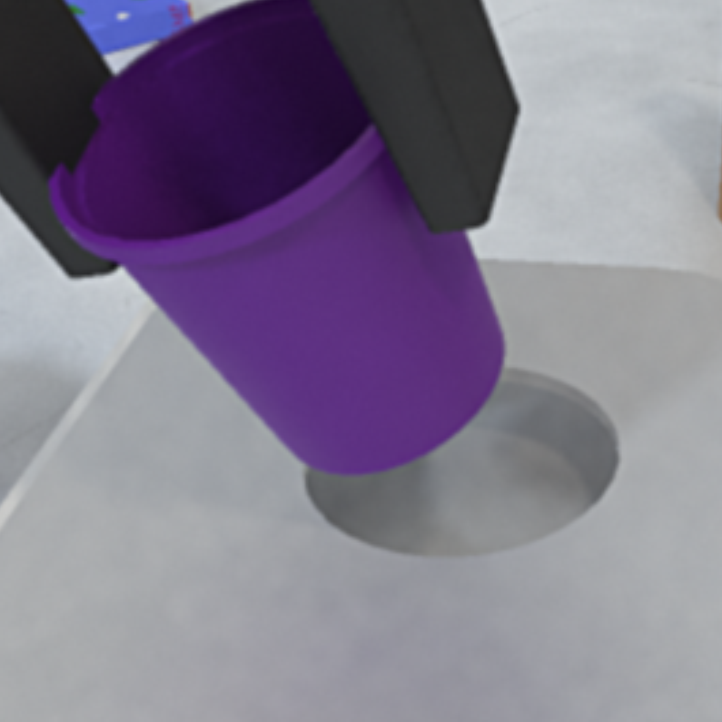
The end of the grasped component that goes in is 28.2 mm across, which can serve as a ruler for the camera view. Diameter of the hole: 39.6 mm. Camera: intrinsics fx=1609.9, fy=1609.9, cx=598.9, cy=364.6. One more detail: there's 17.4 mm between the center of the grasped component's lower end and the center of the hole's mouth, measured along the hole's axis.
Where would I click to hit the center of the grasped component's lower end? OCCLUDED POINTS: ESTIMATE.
(389, 377)
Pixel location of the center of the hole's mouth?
(462, 453)
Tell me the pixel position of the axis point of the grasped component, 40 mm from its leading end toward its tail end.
(229, 111)
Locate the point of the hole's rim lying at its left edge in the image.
(302, 471)
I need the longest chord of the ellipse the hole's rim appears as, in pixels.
318 px
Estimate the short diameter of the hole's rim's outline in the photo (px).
189 px
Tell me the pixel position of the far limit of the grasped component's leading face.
(377, 299)
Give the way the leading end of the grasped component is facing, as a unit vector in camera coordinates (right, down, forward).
[0.30, 0.65, 0.70]
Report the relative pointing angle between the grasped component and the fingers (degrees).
0°
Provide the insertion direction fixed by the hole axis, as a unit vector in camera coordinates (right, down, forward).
[0.02, 0.83, 0.56]
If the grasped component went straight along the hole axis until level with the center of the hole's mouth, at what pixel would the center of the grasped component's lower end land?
(403, 496)
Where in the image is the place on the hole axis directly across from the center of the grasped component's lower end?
(451, 336)
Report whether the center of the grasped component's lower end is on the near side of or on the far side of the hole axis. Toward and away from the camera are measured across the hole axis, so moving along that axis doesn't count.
Near side
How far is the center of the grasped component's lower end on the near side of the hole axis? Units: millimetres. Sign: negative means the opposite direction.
+7.4
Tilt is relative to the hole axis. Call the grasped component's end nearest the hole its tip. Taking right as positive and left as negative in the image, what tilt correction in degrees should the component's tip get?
-18°
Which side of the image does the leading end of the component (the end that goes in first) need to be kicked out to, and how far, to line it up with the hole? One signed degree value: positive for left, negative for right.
18°
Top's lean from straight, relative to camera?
10° toward the camera.
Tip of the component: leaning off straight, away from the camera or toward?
Away
